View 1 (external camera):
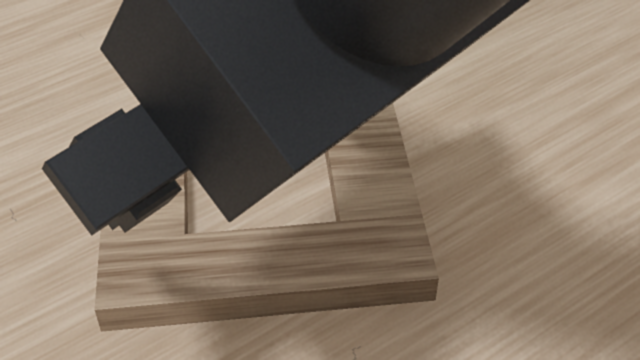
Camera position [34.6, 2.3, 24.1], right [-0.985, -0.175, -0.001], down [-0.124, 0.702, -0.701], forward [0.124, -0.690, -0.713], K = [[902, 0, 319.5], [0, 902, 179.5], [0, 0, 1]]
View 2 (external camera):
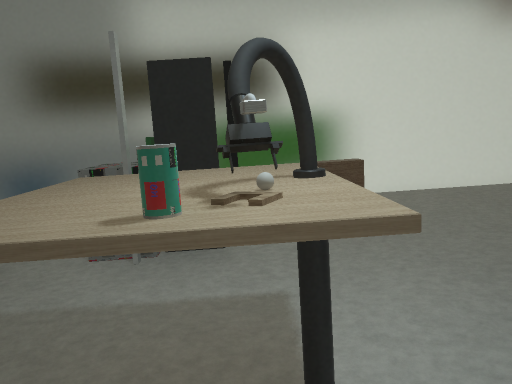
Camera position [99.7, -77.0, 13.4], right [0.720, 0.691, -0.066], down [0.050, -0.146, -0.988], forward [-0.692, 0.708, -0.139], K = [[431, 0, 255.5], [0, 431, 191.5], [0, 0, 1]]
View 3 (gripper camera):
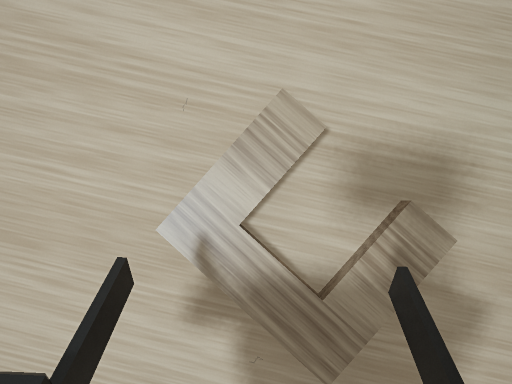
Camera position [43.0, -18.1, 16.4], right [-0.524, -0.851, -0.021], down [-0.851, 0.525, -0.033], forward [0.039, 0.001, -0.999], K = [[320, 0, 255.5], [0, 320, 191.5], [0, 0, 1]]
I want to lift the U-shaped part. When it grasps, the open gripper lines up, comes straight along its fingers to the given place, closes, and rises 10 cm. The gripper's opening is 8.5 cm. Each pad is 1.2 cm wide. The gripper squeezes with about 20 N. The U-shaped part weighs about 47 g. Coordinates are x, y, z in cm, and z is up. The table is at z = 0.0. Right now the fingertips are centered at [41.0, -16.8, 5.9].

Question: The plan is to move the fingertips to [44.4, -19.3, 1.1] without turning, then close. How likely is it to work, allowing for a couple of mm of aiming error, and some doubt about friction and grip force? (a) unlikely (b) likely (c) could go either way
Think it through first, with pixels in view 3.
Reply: Open fingertips: [180, 160] and [357, 165]
Their height above the table: 1.1 cm
Way in: clear.
The fingers overlap it by 0.5 cm from their tips.
They meet a corner or a slope.
That's too steep for friction to hold.
Answer: a
